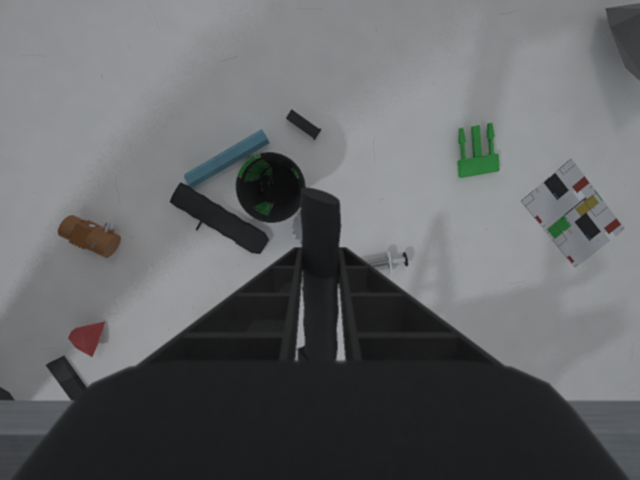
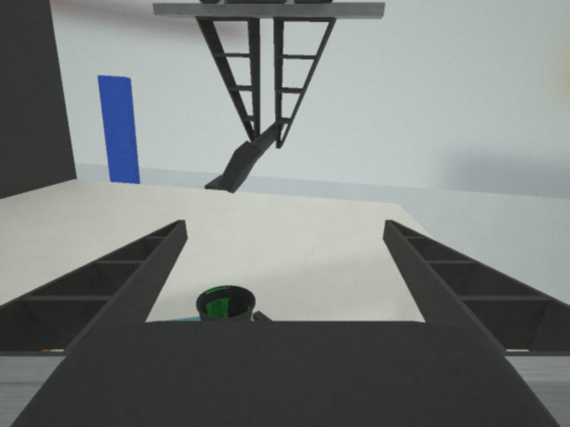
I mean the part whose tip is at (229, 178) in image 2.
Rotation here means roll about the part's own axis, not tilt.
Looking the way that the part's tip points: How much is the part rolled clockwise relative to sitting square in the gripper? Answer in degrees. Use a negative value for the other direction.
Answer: -30

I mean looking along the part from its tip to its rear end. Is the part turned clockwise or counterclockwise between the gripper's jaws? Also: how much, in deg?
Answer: 30° clockwise

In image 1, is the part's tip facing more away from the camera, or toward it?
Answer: away
